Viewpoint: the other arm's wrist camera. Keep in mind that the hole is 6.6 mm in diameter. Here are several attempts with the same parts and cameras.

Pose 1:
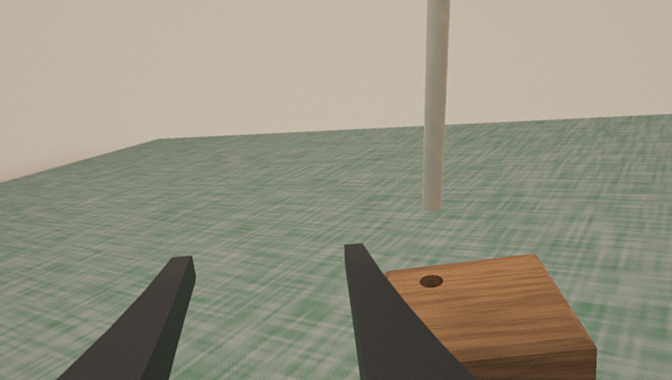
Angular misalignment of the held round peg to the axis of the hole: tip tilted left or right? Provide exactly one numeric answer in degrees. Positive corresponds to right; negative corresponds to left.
-6

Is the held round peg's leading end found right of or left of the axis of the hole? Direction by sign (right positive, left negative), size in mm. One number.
2.1

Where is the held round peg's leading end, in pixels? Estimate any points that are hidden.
(431, 205)

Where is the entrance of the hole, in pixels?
(431, 281)

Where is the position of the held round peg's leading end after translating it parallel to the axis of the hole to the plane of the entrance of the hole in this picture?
(439, 288)

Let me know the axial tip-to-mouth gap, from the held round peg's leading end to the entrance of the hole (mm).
24.9 mm

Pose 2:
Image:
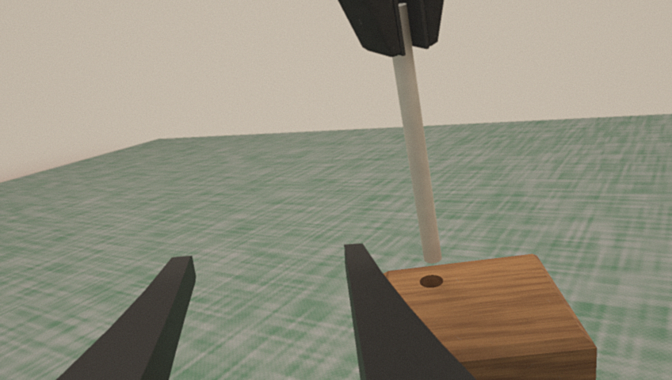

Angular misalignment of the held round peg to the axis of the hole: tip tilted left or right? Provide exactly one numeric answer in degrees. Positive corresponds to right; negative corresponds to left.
2

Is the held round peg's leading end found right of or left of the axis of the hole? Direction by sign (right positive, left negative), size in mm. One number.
1.0

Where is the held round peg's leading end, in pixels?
(432, 258)

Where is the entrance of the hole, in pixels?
(431, 281)

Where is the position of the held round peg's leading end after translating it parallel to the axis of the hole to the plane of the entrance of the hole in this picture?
(434, 279)

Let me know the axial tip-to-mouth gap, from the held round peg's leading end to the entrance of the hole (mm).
7.0 mm

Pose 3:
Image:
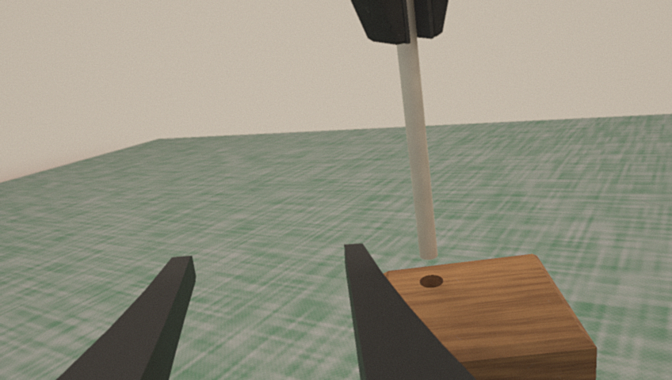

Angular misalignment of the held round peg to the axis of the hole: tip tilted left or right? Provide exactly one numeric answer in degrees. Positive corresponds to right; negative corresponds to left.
0

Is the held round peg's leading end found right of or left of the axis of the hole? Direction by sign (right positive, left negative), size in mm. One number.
0.0

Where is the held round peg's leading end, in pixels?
(428, 255)

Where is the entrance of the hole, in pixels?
(431, 281)

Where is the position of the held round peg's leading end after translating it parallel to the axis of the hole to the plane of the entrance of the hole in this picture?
(431, 281)

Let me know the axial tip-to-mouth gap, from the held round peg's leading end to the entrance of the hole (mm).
8.4 mm

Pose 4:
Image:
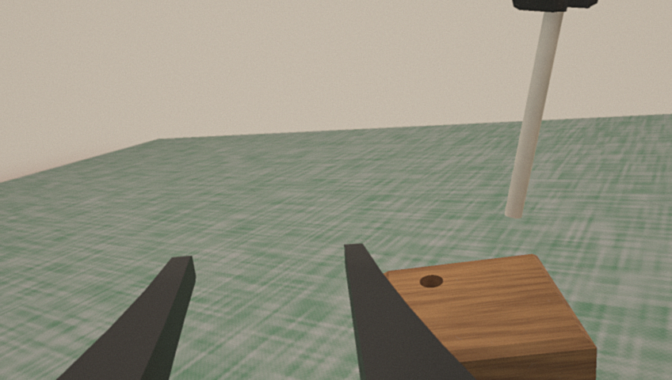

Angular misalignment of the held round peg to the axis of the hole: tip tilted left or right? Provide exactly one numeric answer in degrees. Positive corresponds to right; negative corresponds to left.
-13

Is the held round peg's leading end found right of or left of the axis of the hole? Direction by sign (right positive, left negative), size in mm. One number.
24.0

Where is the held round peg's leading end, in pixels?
(513, 215)

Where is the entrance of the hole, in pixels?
(431, 281)

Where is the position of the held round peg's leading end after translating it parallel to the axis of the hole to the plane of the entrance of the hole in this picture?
(514, 244)

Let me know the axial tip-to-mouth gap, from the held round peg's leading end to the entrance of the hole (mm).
9.7 mm

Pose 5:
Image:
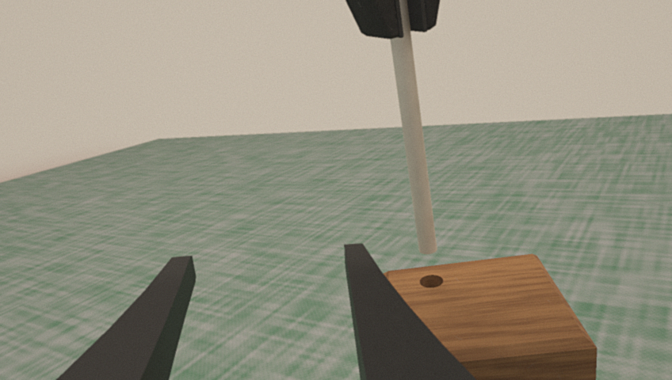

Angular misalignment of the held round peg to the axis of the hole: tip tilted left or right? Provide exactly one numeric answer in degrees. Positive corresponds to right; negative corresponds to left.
1

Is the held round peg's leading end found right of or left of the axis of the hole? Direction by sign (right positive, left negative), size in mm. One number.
0.0

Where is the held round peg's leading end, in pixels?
(428, 249)

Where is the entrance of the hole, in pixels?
(431, 281)

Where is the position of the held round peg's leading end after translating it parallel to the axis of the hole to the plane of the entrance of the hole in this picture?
(431, 281)

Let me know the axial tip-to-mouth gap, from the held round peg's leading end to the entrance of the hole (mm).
10.1 mm

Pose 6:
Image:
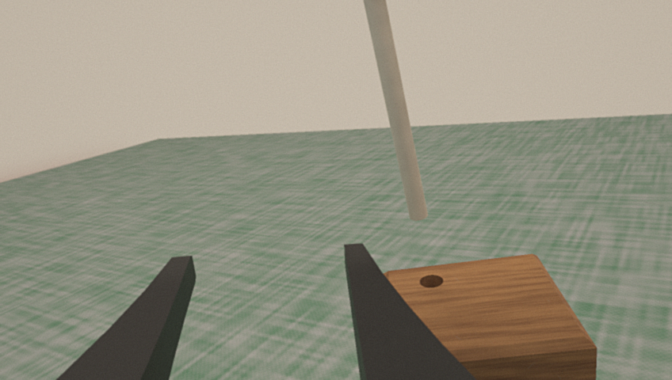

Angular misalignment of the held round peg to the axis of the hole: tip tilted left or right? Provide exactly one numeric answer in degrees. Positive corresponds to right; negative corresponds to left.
5

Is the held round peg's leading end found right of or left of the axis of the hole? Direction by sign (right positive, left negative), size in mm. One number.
-1.6

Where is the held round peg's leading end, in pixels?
(418, 215)

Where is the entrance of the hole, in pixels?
(431, 281)

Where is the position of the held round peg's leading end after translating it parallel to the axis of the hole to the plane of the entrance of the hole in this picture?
(425, 280)

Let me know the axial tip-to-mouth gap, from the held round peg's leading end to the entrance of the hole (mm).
20.4 mm

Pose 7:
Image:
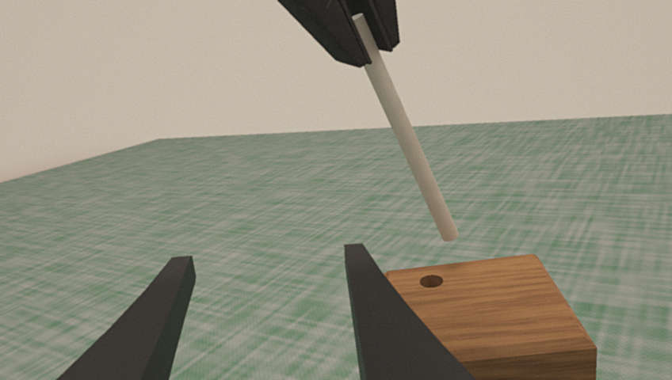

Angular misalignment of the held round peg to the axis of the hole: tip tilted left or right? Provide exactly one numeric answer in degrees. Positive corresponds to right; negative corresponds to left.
16

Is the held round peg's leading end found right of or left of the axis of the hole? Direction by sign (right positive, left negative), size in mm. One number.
6.5

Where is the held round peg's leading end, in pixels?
(450, 235)

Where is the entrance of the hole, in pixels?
(431, 281)

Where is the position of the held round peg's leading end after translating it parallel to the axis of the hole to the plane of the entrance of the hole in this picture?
(452, 261)

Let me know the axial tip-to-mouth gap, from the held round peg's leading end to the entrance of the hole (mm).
8.5 mm

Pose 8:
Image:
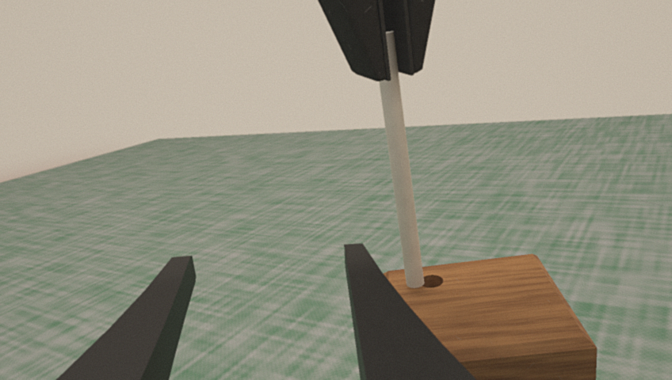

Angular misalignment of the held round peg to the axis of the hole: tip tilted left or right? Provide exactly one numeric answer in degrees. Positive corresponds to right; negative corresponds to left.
1

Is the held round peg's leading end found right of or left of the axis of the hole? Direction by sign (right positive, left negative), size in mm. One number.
-4.5

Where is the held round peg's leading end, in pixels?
(415, 283)

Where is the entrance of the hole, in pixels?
(431, 281)

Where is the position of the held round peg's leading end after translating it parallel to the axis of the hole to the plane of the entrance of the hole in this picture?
(415, 286)

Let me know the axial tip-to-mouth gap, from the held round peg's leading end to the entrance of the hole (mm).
1.0 mm
